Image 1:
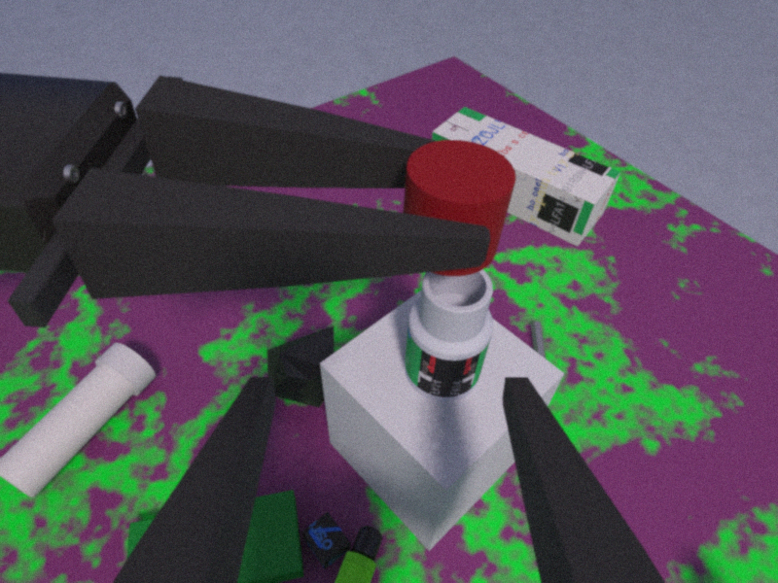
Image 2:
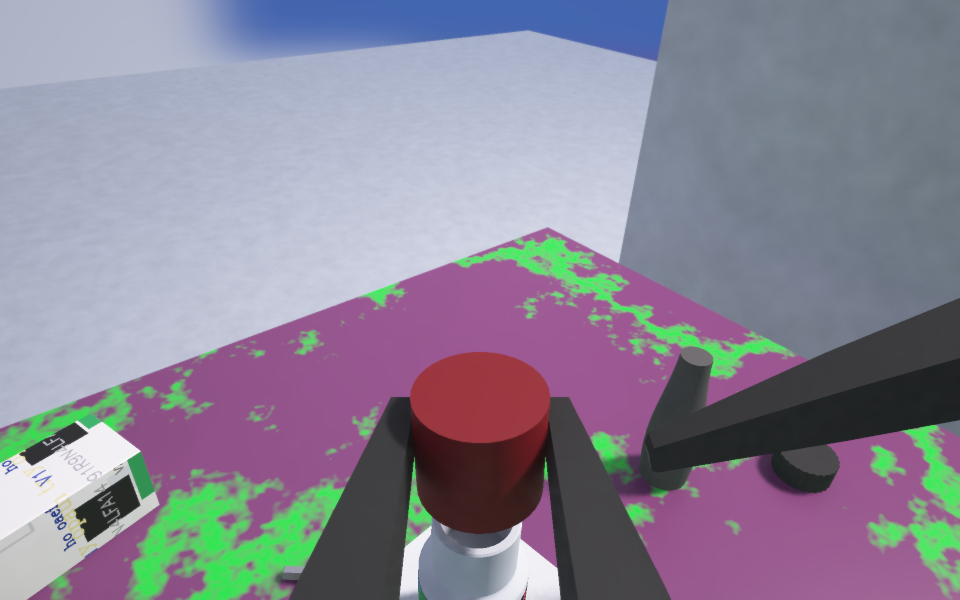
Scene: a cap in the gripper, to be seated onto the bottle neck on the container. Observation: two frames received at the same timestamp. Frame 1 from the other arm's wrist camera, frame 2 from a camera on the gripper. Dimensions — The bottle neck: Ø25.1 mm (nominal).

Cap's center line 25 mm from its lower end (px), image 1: (459, 179)
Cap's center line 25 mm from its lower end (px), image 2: (480, 405)
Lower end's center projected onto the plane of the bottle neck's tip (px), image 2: (476, 532)
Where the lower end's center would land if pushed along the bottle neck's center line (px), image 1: (442, 282)

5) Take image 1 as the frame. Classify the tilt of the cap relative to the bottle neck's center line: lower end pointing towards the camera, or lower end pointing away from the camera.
Towards

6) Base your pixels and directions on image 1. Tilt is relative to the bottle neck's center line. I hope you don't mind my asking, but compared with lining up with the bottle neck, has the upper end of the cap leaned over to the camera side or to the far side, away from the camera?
Far side
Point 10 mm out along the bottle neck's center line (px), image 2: (478, 491)

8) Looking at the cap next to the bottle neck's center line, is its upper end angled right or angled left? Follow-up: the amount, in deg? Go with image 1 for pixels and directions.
Right, 1°
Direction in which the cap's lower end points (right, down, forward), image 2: [0.00, 0.85, 0.52]
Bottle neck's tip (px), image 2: (476, 515)
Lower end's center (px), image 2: (480, 481)
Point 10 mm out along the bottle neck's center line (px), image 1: (461, 264)
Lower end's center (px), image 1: (448, 242)

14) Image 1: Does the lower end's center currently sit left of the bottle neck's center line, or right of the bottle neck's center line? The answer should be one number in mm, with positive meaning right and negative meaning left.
-5.4
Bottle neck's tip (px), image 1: (457, 284)

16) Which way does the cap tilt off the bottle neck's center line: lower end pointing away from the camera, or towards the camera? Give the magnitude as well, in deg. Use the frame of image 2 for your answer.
Towards, 1°

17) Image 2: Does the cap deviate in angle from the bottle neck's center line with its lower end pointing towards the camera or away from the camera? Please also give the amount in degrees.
Towards, 1°
